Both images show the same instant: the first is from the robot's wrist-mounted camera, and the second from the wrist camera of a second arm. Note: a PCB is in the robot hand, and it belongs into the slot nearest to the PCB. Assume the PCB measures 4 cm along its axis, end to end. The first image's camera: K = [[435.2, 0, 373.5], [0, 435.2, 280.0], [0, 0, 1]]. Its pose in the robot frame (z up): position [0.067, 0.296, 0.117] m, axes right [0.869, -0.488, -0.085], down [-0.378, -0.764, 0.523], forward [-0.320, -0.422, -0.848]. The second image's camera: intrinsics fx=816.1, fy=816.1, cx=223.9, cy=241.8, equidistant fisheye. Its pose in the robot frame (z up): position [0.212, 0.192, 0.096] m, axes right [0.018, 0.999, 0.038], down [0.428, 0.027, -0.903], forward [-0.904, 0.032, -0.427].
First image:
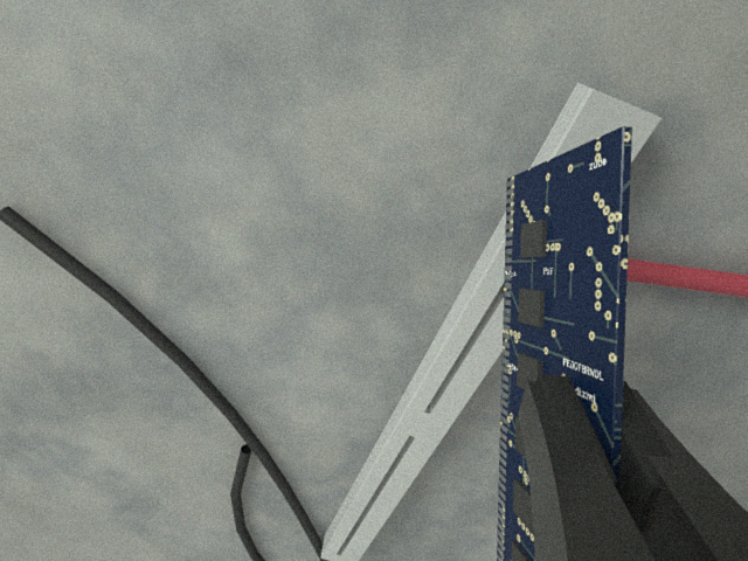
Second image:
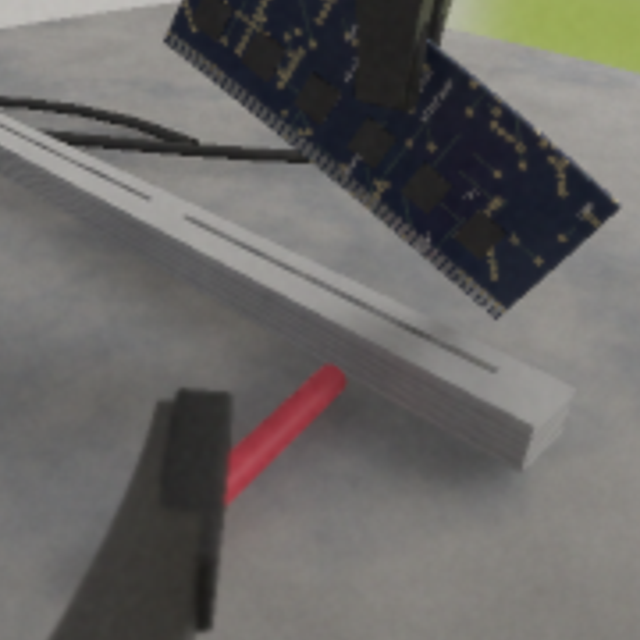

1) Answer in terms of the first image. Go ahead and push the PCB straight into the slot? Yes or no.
No. Swing the PCB's tail end 21° to the left and 25° away from the viewer, pivoting on its leading end. Twist it 17° clockwise, as seen from its tail end. Then slide it straight in.
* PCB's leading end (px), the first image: (504, 372)
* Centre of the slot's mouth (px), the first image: (490, 311)
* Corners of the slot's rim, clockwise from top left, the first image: (575, 166), (583, 170), (432, 411), (425, 409)
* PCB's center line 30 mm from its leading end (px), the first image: (579, 414)
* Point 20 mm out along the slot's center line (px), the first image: (501, 357)
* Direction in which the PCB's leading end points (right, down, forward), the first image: [-0.14, -0.03, 0.99]
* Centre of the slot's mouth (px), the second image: (317, 282)
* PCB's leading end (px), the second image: (329, 174)
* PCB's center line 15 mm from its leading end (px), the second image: (363, 127)
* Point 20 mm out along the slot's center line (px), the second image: (326, 199)
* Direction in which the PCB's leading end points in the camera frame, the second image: [-0.37, 0.57, 0.74]
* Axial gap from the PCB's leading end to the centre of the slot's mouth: 26 mm
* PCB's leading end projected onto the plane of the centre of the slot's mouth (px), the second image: (318, 282)
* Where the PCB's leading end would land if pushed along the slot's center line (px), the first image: (489, 311)
